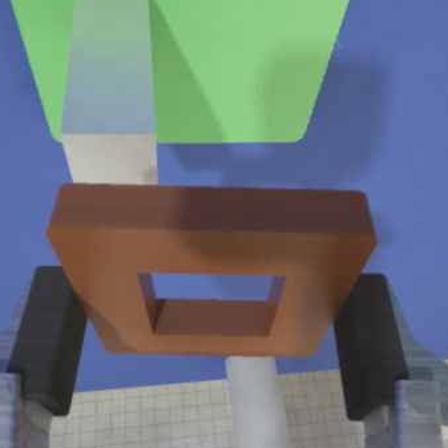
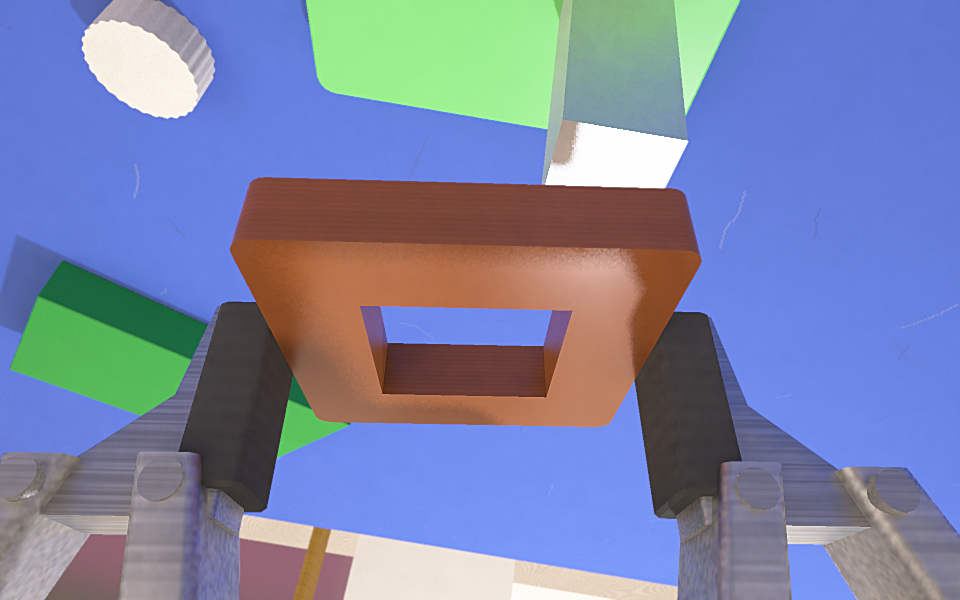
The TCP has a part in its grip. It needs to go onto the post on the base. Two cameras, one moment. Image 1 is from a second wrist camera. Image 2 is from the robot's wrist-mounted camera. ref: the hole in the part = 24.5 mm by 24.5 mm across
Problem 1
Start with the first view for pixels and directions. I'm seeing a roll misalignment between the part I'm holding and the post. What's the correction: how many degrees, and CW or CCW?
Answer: 4° CW

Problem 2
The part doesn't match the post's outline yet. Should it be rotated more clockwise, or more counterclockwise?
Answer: It should be rotated more clockwise.

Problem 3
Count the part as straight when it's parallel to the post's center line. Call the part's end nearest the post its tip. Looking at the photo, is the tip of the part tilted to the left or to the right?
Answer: To the right.

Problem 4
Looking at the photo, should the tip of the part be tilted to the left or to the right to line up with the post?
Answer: To the left.

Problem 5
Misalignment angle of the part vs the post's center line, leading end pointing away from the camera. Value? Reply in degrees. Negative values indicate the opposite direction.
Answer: 1
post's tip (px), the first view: [114, 167]
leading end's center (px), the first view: [212, 269]
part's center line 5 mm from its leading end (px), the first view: [211, 291]
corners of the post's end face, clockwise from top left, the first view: [60, 134], [155, 134], [158, 195], [77, 197]
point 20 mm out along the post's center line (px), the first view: [112, 239]
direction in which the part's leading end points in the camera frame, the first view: [0.01, -0.84, 0.55]
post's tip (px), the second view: [607, 176]
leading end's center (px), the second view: [466, 302]
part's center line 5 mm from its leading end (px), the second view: [466, 333]
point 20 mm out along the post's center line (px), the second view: [606, 270]
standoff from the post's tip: 29.0 mm
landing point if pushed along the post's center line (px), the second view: [491, 161]
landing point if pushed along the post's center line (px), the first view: [199, 163]

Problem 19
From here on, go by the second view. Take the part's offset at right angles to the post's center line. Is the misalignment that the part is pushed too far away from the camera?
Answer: No

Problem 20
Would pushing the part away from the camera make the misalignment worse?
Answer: No
